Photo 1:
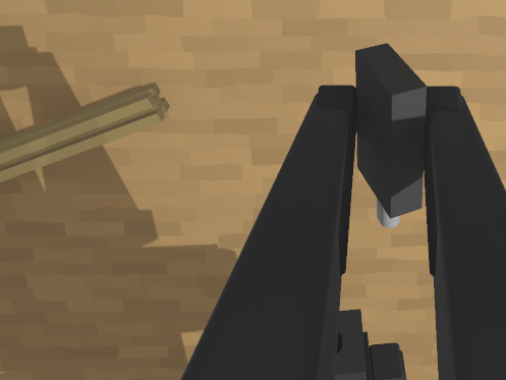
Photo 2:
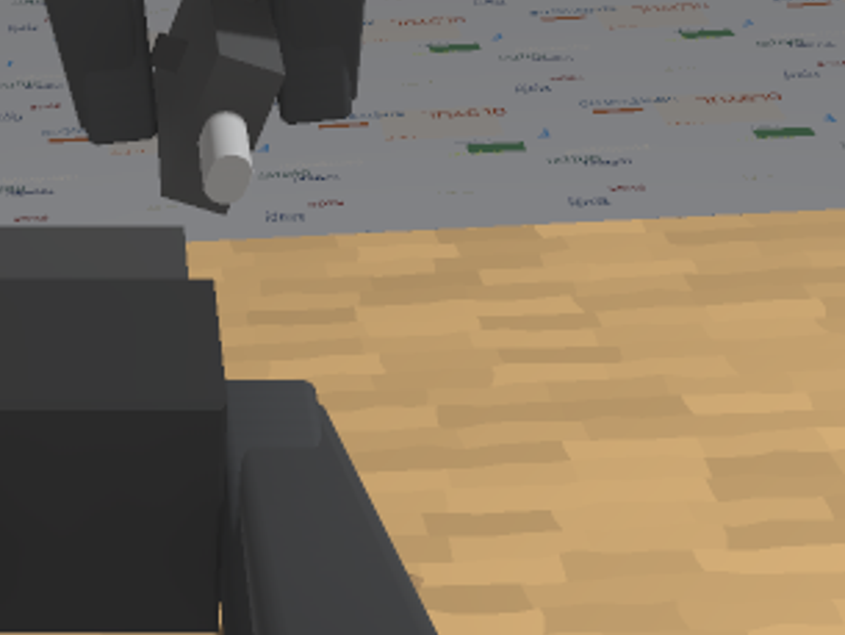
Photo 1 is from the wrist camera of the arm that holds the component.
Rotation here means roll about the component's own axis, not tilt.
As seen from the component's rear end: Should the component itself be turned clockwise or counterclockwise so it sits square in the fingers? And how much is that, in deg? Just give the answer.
Clockwise, 26 degrees
